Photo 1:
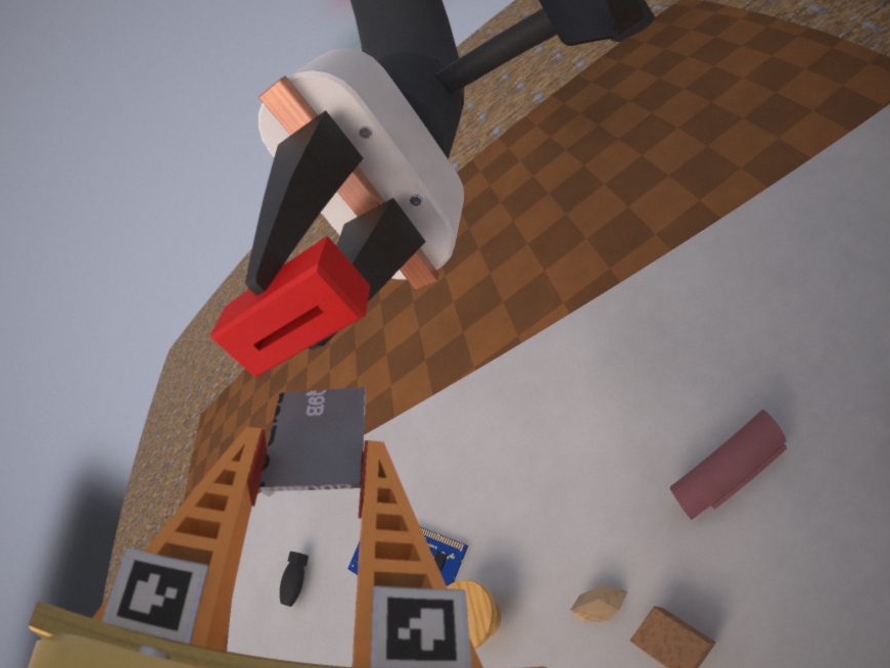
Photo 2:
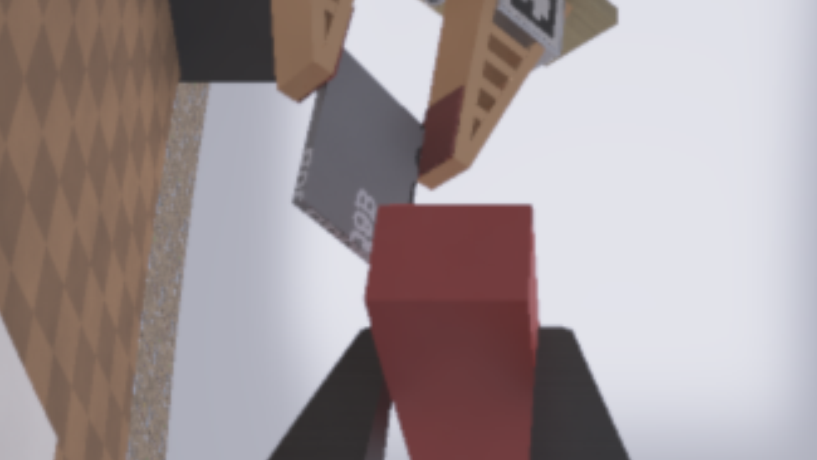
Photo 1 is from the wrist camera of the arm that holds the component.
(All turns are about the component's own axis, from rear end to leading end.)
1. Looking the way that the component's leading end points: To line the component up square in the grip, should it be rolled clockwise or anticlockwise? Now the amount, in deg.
Clockwise, 12°
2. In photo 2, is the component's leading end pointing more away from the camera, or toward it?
Toward
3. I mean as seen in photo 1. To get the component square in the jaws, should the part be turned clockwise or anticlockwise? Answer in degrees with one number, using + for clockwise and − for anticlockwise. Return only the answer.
+12
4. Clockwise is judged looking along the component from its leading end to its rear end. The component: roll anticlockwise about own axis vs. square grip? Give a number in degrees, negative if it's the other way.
-12
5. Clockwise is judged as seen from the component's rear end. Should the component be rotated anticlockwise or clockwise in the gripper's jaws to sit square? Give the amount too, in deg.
Clockwise, 12°
